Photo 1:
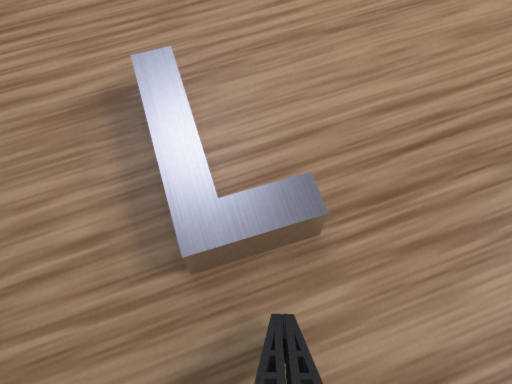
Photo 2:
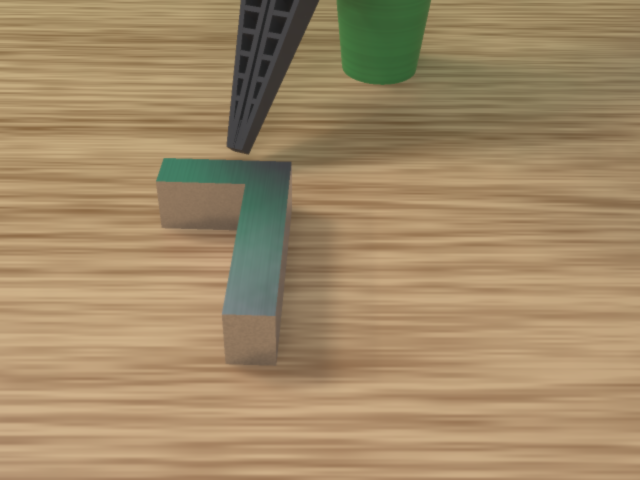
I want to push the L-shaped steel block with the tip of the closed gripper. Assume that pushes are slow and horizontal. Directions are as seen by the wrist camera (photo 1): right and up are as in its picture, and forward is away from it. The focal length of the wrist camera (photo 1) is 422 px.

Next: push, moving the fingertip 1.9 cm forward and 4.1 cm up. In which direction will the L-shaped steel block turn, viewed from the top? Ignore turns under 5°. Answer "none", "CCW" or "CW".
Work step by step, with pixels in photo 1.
The push goes from [282, 325] to [279, 220].
In photo 1, it goes mostly up.
The center of mass is at [204, 170].
The push's line passes right of the center of mass.
Pushing up, right of the center of mass, turns it counterclockwise.
Answer: CCW

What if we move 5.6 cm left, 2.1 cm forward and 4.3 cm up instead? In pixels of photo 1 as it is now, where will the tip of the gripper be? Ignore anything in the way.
[156, 217]

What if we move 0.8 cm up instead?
[282, 306]

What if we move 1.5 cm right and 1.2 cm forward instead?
[315, 317]

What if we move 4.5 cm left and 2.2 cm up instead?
[170, 271]

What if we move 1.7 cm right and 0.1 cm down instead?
[324, 327]
